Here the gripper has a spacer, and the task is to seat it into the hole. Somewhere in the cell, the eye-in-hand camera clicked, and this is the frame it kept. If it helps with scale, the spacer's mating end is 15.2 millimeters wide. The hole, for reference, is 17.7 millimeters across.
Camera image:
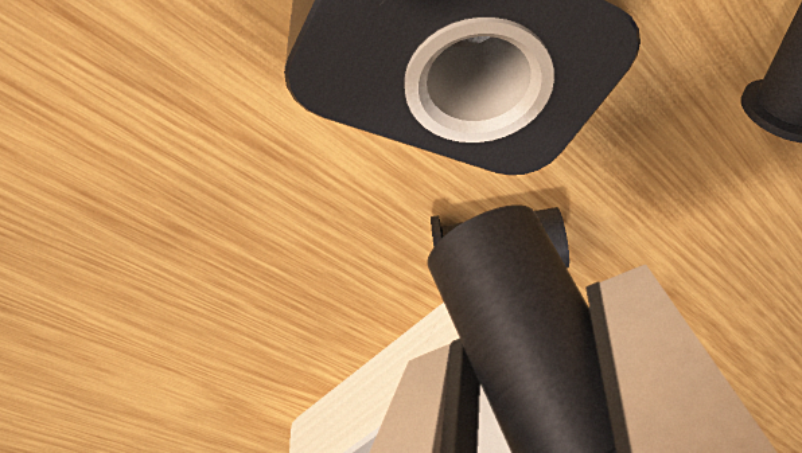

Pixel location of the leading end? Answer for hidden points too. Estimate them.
(482, 241)

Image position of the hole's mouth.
(480, 86)

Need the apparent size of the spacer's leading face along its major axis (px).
120 px

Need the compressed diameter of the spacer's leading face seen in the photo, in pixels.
48 px

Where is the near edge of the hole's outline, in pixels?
(472, 42)

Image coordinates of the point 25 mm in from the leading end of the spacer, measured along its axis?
(578, 430)

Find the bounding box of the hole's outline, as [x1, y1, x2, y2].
[427, 41, 532, 126]

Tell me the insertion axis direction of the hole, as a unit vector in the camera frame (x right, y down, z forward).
[-0.15, -0.65, 0.75]

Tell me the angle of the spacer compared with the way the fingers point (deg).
41 deg

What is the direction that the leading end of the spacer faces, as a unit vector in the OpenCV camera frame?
[-0.43, -0.74, 0.51]

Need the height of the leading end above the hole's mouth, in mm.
34 mm

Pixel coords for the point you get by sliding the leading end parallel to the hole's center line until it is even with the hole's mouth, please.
(452, 80)

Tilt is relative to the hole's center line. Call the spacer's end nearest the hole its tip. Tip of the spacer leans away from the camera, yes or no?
No

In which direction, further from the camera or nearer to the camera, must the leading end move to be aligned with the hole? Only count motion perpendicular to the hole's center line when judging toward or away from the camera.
Further

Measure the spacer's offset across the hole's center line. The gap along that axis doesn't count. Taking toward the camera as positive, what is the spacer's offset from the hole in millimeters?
2 mm
